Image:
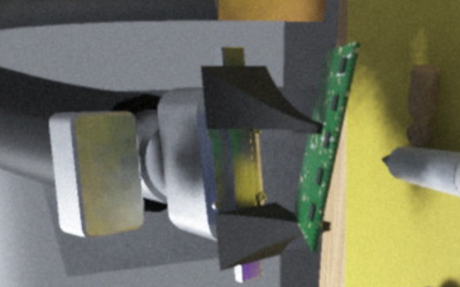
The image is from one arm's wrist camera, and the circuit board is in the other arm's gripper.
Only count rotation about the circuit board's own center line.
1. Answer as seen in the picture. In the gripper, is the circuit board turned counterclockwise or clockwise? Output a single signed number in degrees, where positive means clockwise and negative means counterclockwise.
15
